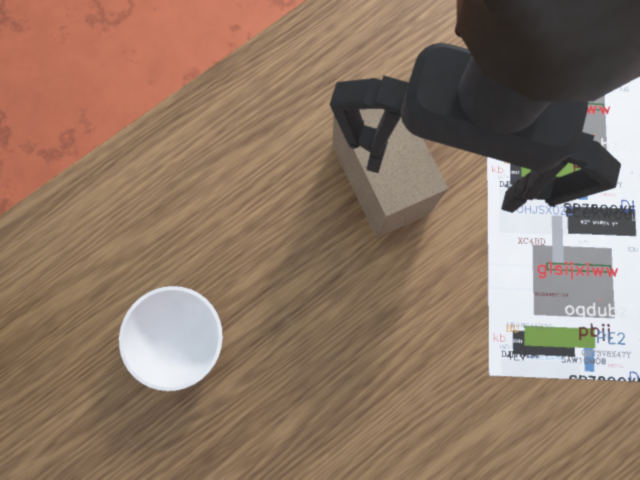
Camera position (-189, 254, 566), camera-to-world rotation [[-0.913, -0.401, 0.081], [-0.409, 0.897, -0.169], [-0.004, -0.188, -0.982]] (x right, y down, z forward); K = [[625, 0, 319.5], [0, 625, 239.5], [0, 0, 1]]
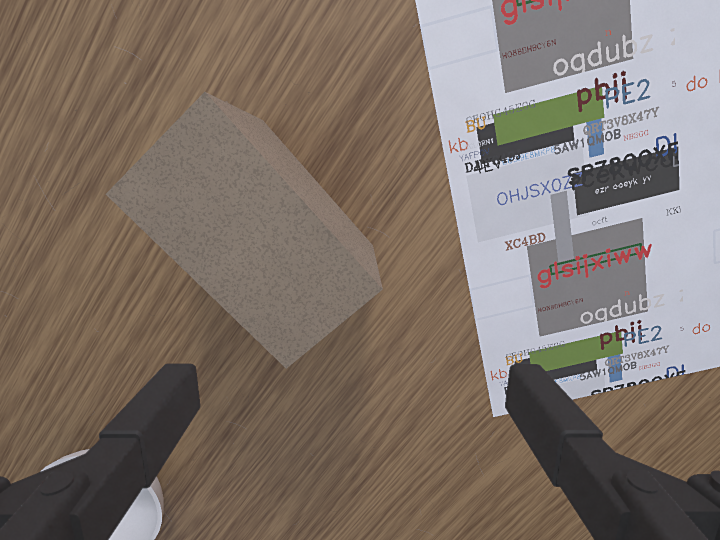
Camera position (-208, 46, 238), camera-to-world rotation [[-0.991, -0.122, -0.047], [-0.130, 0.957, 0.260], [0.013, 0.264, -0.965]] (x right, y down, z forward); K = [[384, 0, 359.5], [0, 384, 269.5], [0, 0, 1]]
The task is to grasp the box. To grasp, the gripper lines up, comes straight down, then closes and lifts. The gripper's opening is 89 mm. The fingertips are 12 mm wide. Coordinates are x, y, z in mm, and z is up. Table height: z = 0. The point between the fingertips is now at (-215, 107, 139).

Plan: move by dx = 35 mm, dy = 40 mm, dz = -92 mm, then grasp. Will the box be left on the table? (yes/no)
yes
